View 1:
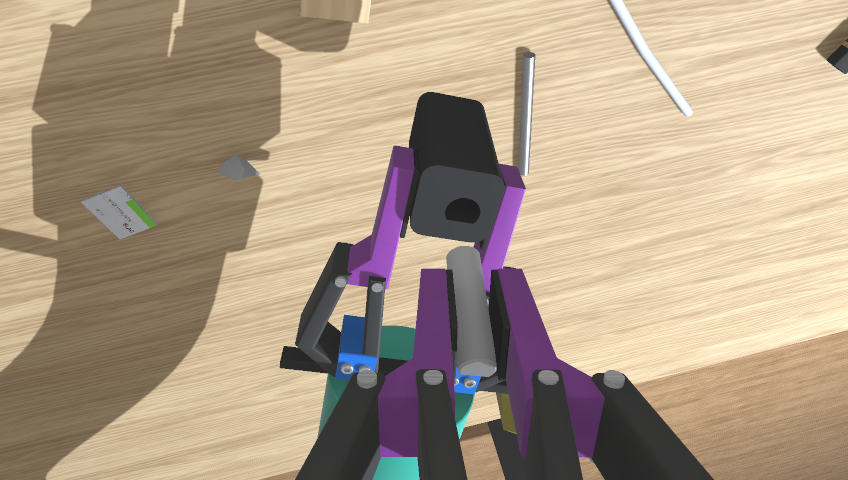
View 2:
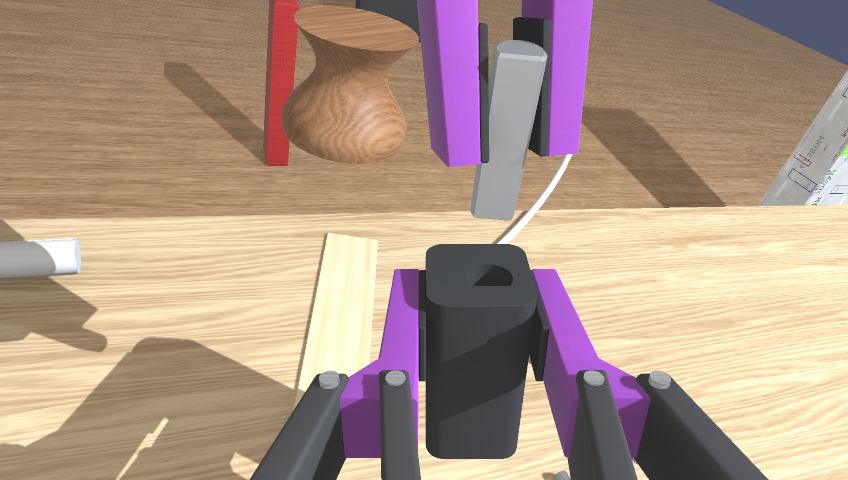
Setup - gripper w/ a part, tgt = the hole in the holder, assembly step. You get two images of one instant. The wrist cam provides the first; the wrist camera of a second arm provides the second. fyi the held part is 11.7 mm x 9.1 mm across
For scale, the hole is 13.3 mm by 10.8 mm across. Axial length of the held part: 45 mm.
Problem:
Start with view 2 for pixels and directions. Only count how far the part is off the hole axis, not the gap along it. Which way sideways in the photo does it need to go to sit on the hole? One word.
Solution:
right

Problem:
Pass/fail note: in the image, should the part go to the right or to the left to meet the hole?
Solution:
To the right

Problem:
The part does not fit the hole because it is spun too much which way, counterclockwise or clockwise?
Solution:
clockwise

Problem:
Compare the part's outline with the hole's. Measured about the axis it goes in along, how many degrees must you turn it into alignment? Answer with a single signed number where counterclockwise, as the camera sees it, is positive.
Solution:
+3.9 degrees

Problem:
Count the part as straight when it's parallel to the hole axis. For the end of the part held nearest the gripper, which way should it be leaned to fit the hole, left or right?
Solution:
left

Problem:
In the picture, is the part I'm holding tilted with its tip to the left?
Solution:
Yes

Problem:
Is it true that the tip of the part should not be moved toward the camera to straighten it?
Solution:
No

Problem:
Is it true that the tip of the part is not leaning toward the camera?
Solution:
Yes

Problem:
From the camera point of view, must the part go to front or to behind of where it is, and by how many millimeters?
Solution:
To behind, 3 mm

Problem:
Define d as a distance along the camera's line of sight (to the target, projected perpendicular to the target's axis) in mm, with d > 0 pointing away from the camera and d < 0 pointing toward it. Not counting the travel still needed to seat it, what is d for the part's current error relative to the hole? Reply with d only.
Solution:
-3
